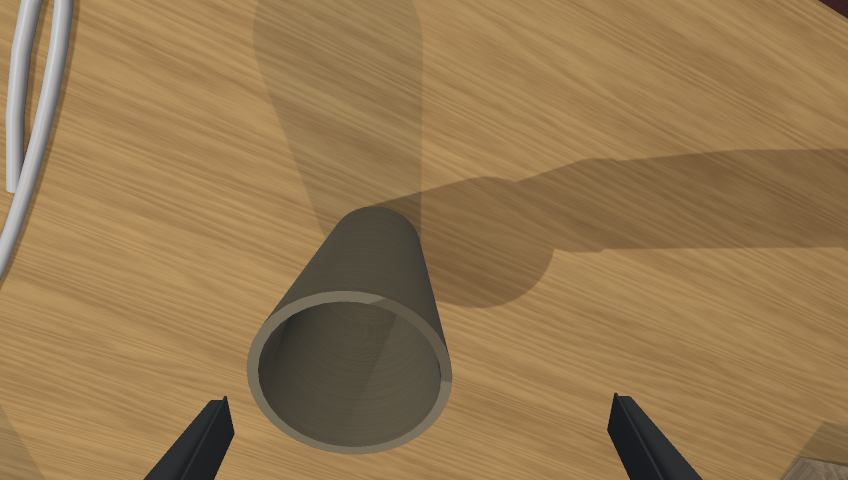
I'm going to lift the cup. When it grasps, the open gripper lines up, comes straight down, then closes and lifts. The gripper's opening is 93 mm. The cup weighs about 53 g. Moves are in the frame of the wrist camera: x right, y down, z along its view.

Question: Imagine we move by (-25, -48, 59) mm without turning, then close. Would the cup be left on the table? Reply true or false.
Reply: true

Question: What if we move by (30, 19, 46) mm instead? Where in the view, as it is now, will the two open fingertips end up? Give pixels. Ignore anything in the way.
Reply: (374, 420) and (646, 418)
